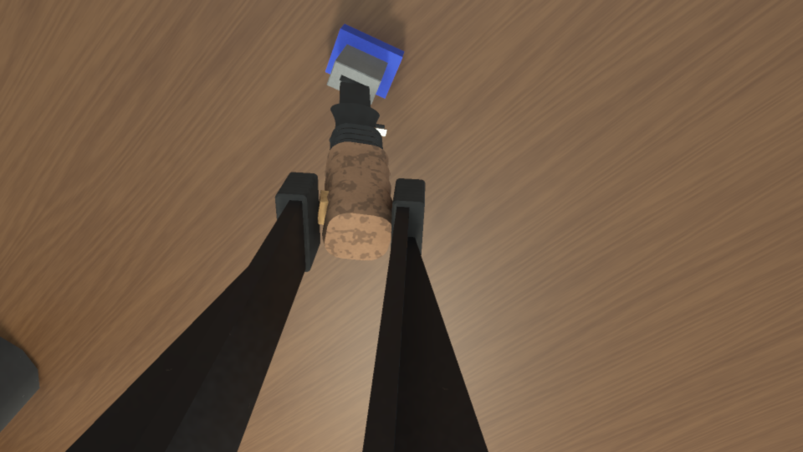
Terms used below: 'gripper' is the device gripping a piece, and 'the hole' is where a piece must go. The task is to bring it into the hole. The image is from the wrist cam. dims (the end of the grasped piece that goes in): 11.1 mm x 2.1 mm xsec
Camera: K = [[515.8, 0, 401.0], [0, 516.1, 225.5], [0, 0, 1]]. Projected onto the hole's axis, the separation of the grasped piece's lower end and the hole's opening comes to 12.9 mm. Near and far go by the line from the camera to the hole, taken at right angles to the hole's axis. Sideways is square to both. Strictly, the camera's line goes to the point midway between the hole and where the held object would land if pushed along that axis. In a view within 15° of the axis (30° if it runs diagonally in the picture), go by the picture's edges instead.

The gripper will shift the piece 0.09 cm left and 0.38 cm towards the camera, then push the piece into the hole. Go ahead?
No. That move goes the wrong way. Tilt the piece's tail end 13 degrees left and 5 degrees towards the camera, pivoting on its tip. Twist it 10 degrees clockwise, as seen from its tail end. Move the piece 0.09 cm left and 0.38 cm away from the camera. Then push it straight in.
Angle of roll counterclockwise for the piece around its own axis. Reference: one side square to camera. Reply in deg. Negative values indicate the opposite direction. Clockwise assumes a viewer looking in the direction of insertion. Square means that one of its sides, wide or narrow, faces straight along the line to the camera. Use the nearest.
-11
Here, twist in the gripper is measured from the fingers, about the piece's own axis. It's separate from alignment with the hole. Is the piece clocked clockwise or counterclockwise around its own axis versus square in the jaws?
clockwise
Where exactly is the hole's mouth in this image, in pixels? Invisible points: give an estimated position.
(353, 83)
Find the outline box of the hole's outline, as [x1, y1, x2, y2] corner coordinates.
[339, 74, 367, 91]
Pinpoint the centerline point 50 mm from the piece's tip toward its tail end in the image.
(356, 164)
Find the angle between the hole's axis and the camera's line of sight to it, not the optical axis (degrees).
19 degrees
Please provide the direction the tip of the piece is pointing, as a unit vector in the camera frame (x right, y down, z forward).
[-0.08, -0.68, 0.73]
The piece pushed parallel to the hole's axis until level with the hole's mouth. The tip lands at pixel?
(359, 76)
